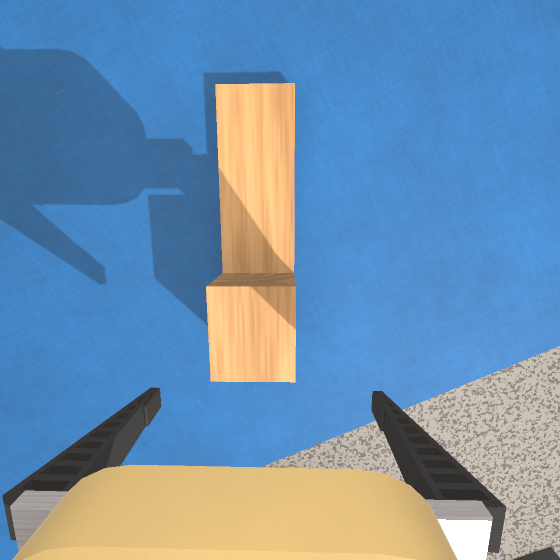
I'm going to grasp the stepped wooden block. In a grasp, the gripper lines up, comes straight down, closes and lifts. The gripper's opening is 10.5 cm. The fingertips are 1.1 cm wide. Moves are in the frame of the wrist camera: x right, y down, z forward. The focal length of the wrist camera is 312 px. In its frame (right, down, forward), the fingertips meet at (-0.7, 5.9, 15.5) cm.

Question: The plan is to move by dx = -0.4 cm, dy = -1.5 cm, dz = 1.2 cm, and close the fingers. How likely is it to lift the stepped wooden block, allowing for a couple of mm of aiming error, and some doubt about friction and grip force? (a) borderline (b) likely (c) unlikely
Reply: b

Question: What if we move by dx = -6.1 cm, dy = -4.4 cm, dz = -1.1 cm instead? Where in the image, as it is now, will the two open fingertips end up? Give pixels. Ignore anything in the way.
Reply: (21, 310) and (246, 313)

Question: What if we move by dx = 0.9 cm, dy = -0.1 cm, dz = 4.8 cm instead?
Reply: (202, 368) and (363, 370)

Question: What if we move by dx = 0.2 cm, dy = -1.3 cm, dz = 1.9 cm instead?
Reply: (177, 361) and (365, 364)

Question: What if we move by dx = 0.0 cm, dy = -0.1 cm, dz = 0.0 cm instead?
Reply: (160, 394) and (371, 397)

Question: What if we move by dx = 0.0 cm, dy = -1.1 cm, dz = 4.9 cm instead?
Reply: (189, 352) and (349, 354)

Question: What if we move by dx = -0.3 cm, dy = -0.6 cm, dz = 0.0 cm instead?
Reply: (154, 385) and (364, 388)

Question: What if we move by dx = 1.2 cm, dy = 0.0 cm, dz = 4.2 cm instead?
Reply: (205, 372) and (371, 374)
